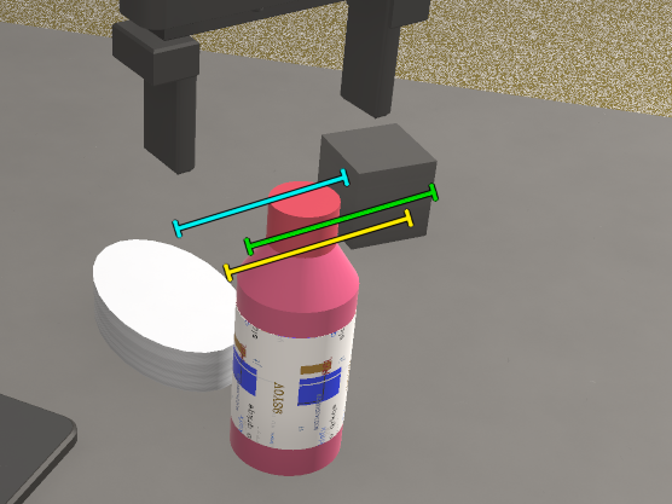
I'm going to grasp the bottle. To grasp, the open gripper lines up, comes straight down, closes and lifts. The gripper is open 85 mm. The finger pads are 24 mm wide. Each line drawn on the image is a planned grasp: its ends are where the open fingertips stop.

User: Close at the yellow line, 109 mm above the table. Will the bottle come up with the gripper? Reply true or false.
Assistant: true
